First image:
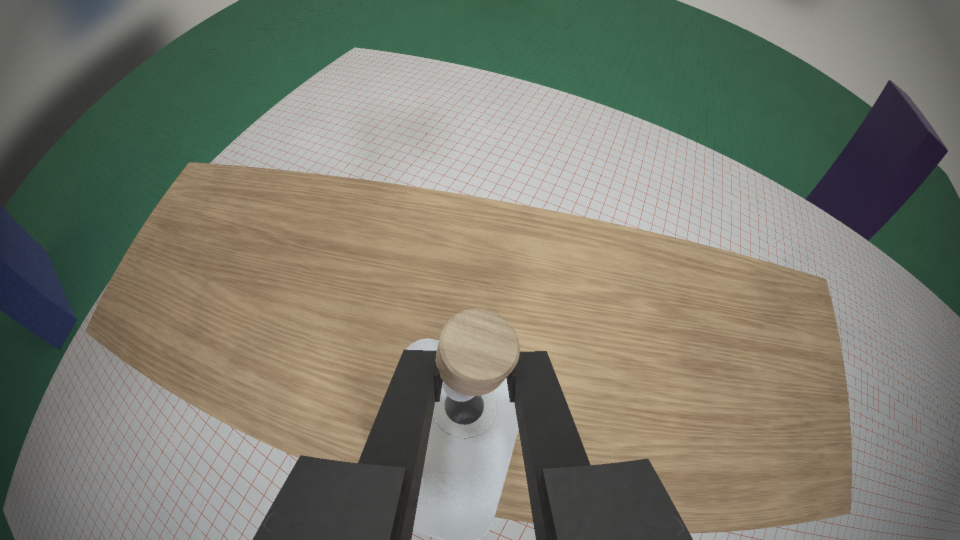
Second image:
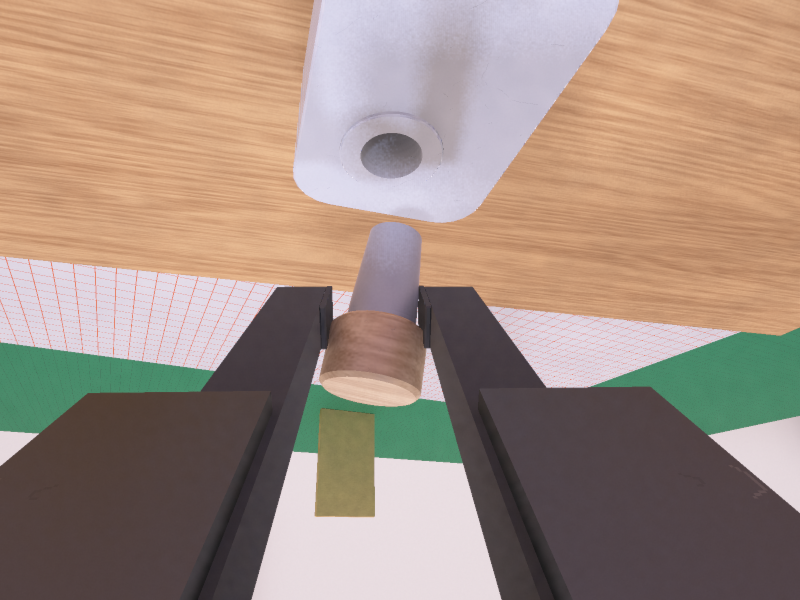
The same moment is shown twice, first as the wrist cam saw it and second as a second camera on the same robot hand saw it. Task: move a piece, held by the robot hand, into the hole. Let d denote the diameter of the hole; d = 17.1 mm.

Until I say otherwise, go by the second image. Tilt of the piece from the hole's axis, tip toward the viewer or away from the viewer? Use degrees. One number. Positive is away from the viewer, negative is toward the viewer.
-1.0

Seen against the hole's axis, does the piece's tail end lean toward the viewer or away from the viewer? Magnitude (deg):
1.0 degrees away
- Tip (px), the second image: [395, 237]
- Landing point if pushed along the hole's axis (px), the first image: [462, 398]
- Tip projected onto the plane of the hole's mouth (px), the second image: [393, 165]
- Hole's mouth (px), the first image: [464, 405]
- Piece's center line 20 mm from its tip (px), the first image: [469, 367]

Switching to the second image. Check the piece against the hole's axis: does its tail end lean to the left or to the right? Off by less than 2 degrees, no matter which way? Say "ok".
Left

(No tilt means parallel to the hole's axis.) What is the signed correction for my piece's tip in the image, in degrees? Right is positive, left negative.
-9.5°
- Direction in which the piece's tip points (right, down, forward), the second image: [0.14, -0.89, 0.44]
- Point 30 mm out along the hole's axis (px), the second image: [393, 247]
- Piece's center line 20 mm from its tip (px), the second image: [383, 306]
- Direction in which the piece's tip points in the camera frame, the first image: [-0.18, 0.54, 0.82]
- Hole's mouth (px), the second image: [391, 156]
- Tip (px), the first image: [460, 384]

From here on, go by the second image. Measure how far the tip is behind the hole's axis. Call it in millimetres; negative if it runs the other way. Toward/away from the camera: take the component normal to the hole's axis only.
+3
